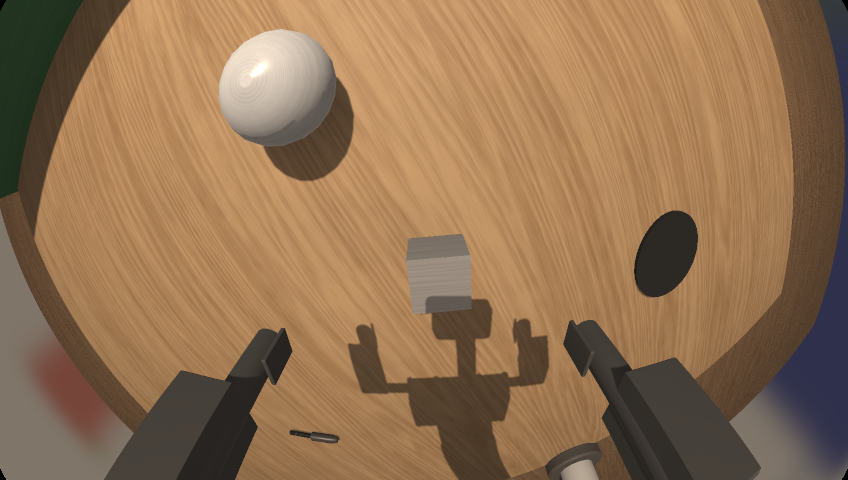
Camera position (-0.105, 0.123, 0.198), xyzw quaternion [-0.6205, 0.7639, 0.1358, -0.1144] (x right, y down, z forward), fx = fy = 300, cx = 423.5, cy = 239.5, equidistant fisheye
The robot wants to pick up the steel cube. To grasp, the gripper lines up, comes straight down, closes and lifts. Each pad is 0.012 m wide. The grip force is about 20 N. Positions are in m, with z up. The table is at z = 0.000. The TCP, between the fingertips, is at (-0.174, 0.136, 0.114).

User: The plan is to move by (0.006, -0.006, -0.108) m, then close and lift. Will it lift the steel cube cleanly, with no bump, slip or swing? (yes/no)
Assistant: no

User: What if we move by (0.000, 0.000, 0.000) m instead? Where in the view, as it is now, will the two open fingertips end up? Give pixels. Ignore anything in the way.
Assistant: (289, 339) and (566, 332)

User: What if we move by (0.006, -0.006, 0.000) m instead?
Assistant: (295, 325) and (580, 315)
